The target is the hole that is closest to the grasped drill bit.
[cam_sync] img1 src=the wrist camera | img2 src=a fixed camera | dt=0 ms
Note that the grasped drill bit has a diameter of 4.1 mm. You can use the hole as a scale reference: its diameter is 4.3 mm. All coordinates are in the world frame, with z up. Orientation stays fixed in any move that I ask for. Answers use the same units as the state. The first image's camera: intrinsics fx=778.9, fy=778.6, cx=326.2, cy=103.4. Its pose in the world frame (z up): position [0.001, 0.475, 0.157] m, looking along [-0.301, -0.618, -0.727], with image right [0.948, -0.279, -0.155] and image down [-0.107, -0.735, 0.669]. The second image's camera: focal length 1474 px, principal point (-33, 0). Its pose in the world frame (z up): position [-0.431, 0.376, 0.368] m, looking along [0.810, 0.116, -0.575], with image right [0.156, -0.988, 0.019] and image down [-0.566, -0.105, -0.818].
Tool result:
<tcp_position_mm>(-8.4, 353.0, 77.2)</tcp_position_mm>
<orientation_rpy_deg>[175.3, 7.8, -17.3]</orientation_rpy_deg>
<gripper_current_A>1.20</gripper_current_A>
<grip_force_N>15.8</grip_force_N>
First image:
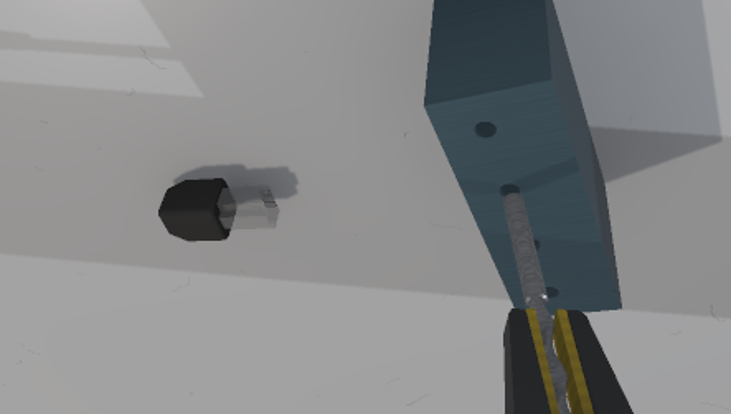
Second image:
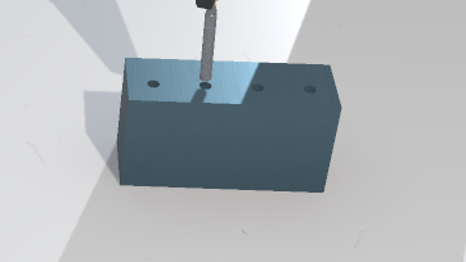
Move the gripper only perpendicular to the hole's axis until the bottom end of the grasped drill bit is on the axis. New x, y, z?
(-9.0, 352.7, 77.2)

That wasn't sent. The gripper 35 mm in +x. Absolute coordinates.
(26.6, 353.0, 77.2)
